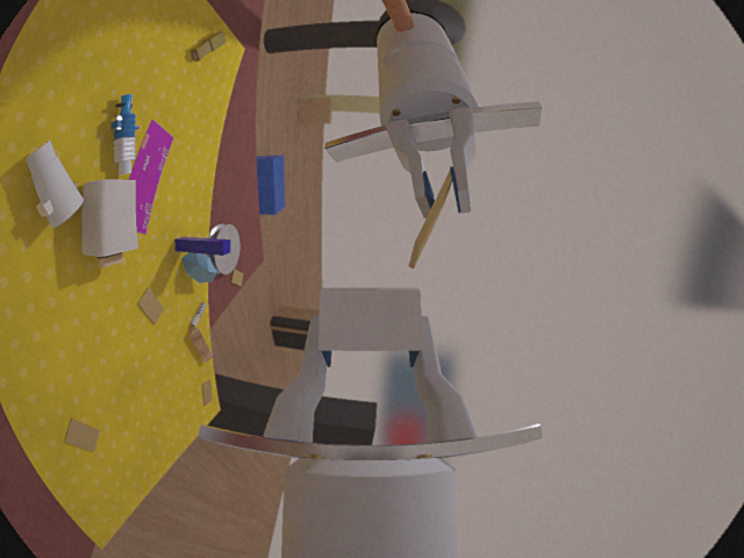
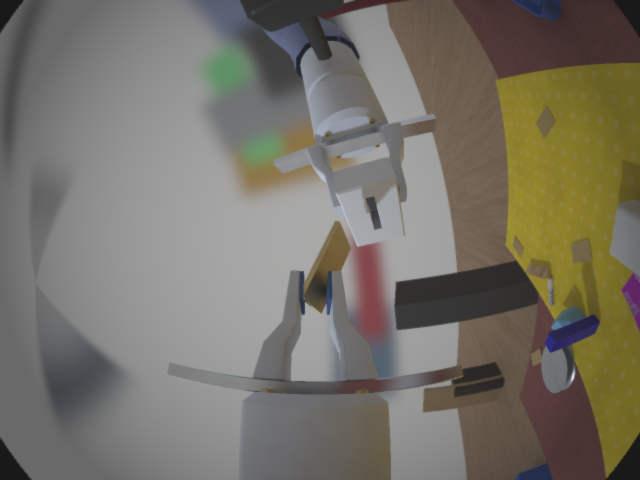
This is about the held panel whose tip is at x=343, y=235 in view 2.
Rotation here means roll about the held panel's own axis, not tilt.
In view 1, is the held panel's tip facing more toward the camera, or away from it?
Toward
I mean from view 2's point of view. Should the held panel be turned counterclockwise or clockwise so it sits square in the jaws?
Clockwise
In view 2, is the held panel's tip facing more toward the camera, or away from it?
Away
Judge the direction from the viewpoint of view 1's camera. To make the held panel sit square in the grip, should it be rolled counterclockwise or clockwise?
Counterclockwise
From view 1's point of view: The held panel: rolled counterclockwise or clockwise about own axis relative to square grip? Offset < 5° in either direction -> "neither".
Clockwise
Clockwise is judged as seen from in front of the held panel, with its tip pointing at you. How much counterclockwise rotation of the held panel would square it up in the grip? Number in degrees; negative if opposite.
21
